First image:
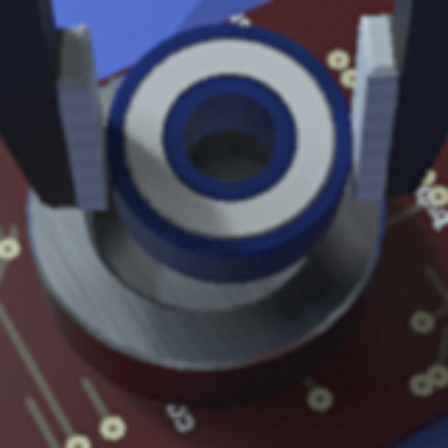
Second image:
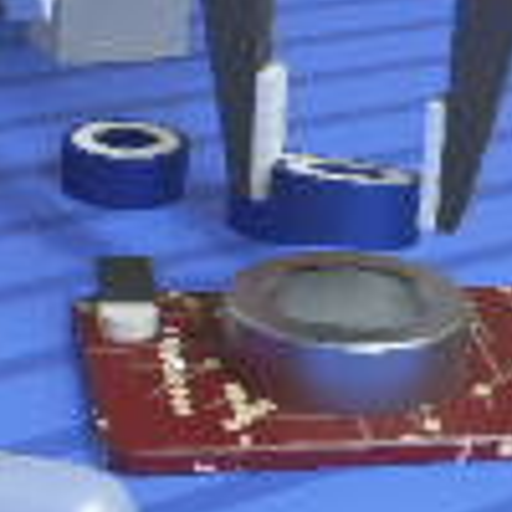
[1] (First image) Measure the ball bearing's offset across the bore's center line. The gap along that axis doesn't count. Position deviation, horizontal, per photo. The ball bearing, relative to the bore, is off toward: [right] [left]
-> Right
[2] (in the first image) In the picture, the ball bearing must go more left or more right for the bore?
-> More left
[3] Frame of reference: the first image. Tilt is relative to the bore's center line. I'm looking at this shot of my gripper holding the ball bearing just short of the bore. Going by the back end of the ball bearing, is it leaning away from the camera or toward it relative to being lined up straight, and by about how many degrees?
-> Toward the camera, 12°
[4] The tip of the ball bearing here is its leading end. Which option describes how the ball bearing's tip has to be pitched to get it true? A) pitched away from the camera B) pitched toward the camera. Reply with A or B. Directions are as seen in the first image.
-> B
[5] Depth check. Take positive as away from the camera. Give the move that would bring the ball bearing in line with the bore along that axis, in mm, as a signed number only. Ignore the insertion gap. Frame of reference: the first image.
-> +1.2
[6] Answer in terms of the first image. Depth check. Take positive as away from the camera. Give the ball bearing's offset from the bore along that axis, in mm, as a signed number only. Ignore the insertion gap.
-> -1.2
